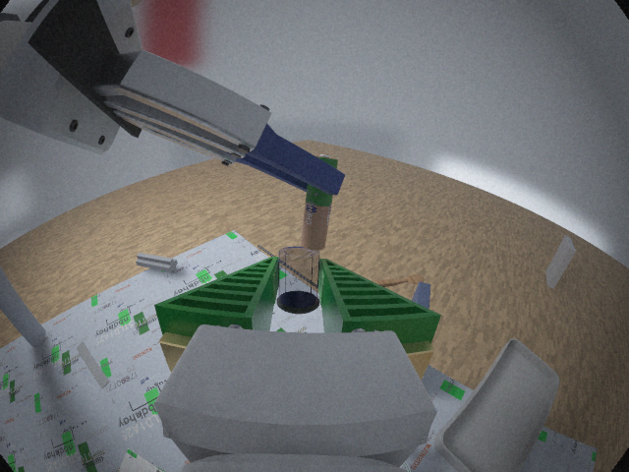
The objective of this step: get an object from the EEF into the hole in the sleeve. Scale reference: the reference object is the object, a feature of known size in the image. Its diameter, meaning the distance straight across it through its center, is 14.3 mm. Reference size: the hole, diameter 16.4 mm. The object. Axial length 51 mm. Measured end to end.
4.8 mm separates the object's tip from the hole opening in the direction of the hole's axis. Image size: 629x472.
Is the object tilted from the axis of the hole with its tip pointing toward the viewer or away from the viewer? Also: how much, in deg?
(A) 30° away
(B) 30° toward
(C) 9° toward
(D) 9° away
D

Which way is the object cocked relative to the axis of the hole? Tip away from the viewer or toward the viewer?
away

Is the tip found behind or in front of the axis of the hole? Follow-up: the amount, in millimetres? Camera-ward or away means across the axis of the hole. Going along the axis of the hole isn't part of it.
Unclear from this view: probably between 6.0 mm in front and 4.0 mm behind. A closer look or another angle would help.

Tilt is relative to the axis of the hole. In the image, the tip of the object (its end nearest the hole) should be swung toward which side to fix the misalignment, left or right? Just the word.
right

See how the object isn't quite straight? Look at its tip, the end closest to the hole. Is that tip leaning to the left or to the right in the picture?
Left

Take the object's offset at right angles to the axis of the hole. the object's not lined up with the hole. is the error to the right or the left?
to the right

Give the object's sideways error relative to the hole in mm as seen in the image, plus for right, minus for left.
+7.6 mm

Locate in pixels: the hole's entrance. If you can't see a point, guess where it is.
(299, 251)

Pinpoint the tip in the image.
(312, 245)

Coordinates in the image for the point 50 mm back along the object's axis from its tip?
(324, 157)

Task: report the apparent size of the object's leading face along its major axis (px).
25 px

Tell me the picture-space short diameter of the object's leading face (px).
9 px

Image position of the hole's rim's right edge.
(313, 251)

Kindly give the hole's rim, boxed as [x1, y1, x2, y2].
[285, 248, 313, 255]

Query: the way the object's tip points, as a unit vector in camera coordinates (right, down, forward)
[-0.12, 0.94, 0.33]

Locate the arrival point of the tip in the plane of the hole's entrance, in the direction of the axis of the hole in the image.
(312, 253)

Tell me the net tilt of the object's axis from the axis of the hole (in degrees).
10°
